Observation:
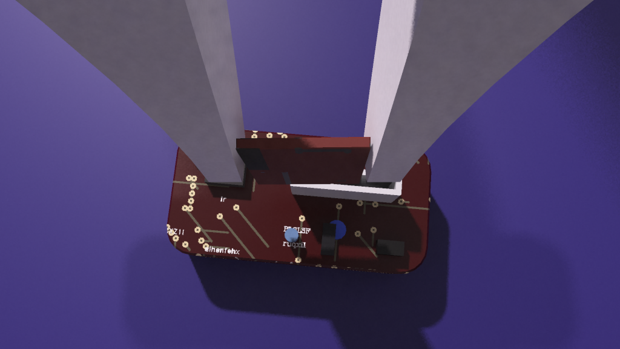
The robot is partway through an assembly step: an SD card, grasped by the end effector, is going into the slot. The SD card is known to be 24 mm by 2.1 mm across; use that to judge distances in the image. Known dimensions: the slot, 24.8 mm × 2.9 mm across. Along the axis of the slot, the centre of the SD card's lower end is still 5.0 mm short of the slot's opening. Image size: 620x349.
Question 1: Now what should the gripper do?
Twist the SD card 5° clockwise, as seen from its back end. Move the SD card 9 mm to the right and 1 mm toward the top of the picture. Then guide it straight in.
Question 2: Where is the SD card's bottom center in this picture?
(308, 180)
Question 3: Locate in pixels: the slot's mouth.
(346, 179)
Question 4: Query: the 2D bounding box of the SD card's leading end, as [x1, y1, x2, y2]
[258, 175, 359, 184]
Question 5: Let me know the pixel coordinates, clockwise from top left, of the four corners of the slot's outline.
(297, 169), (396, 177), (395, 189), (295, 180)
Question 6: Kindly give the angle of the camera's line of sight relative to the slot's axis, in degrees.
11
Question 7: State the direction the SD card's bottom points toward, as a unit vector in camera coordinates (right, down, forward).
[0.04, 0.21, 0.98]
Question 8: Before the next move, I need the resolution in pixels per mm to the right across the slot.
4.0
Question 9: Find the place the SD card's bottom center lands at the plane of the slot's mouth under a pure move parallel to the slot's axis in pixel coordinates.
(308, 183)
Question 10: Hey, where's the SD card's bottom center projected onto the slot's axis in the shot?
(347, 175)
